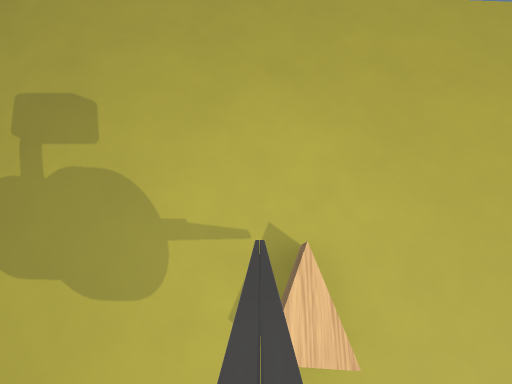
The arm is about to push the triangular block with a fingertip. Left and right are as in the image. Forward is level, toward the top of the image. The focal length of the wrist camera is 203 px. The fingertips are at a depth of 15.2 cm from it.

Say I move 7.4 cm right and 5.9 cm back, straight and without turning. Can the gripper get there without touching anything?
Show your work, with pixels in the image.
Path of the gripper's tip: [259, 242] to [376, 336]
Height above the table: 1.0 cm to 1.0 cm
After 2.1 cm, a finger hits the triangular block at [293, 282].
Answer: No.
